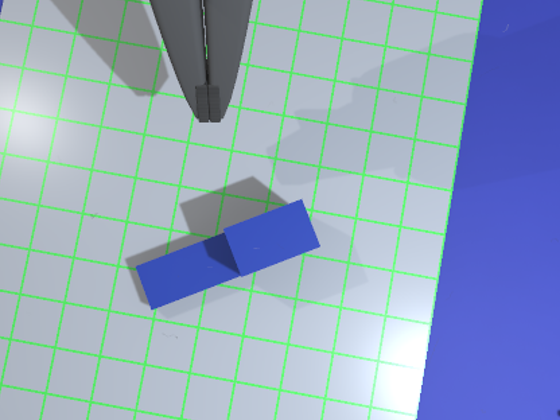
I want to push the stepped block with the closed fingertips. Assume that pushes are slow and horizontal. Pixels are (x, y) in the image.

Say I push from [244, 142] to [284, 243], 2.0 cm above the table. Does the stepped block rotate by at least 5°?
Yes
